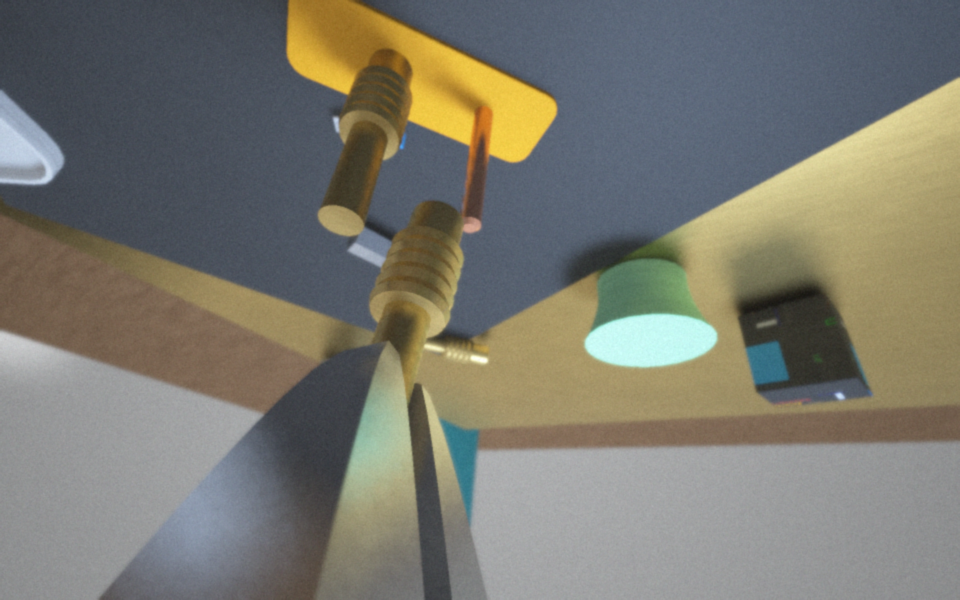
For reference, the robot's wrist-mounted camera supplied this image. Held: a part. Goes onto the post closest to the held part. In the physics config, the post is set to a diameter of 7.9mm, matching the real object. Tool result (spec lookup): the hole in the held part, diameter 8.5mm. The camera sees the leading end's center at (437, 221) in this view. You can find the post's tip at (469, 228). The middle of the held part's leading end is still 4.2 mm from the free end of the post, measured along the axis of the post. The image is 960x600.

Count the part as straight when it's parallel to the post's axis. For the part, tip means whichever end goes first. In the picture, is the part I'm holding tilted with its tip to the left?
No
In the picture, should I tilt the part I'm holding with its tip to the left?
Yes
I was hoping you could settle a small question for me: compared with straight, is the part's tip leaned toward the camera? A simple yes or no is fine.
No
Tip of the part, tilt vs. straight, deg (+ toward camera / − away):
-9°
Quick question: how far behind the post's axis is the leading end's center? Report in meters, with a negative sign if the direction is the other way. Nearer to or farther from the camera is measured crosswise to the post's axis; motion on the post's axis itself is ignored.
-0.006
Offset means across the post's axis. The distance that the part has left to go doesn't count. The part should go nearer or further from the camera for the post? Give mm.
Further, 6 mm.
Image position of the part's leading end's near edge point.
(440, 200)
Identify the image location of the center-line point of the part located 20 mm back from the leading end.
(423, 265)
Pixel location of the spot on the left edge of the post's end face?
(462, 227)
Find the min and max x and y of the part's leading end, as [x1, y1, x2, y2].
[411, 199, 464, 241]
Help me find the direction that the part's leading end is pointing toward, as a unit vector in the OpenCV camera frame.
[0.16, -0.76, 0.63]
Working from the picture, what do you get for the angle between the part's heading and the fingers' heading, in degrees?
11
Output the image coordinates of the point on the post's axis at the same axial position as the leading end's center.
(467, 238)
